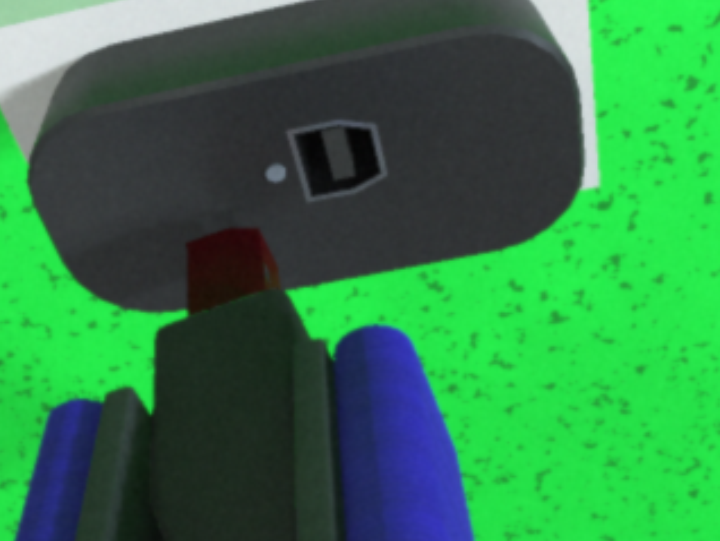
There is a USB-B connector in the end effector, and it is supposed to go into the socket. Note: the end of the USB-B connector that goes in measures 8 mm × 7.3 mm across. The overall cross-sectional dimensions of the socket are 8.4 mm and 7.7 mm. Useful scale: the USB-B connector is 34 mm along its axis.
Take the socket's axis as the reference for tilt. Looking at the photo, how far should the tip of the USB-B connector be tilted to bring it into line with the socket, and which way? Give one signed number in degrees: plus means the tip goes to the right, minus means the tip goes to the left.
5°
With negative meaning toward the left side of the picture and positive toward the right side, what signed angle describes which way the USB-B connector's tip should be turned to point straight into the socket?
+5°
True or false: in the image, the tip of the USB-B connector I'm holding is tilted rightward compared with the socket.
False
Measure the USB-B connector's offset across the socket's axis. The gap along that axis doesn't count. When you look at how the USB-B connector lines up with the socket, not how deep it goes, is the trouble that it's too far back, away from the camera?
Yes
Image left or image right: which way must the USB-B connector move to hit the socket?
Image right
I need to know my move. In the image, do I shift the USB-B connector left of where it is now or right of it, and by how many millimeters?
Right of it, 11 mm
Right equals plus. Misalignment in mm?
-11 mm
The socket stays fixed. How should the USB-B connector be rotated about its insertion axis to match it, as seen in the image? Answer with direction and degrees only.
clockwise 6 degrees
